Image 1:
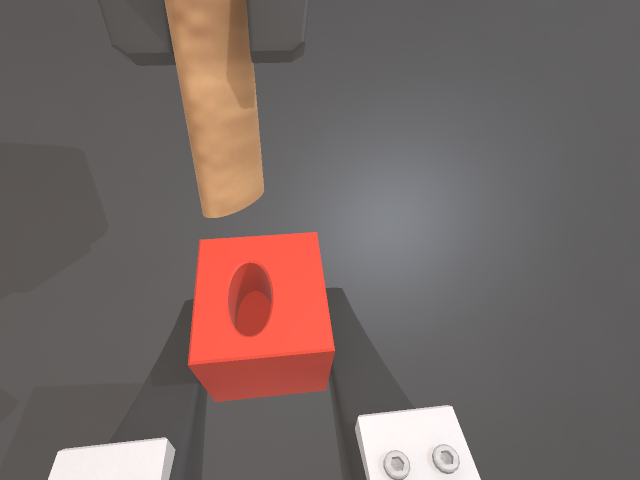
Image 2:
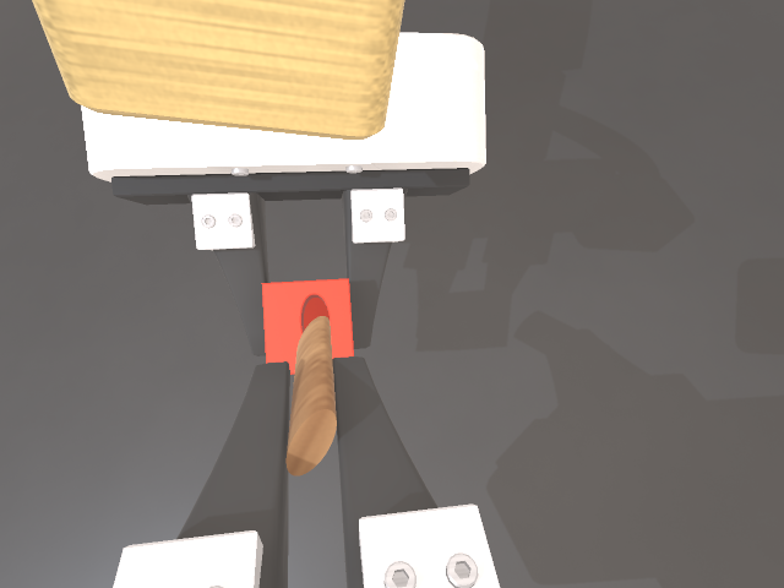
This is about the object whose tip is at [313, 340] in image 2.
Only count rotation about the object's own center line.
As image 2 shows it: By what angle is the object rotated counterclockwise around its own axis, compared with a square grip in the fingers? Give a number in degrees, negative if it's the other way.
-28
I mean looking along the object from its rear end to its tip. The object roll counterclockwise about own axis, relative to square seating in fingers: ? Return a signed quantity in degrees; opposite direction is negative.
-28
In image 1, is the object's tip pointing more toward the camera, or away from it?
Away
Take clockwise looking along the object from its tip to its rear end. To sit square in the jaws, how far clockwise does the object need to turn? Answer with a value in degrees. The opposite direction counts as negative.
28
